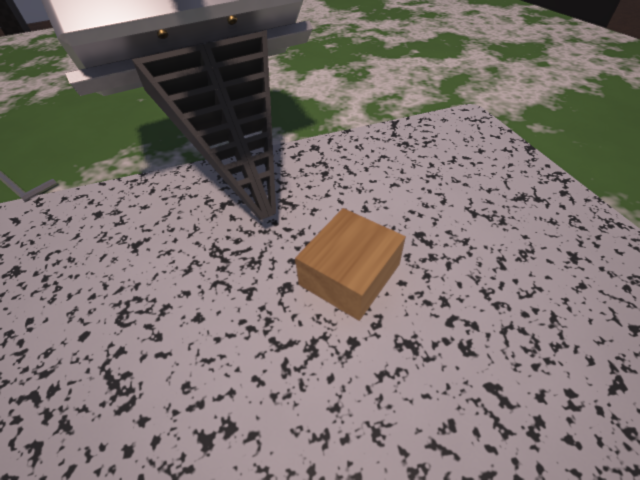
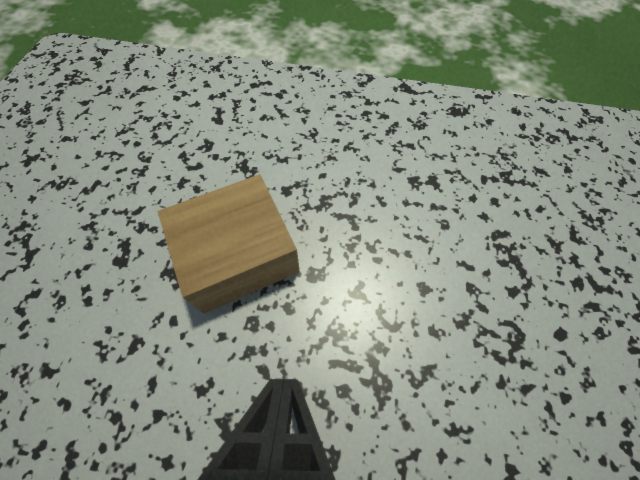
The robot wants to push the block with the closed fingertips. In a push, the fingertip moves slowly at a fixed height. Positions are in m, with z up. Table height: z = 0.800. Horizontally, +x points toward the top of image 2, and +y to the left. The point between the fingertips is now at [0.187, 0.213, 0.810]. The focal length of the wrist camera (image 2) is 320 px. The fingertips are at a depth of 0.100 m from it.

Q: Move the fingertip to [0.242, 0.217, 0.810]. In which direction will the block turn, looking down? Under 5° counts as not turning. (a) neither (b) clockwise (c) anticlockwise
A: c
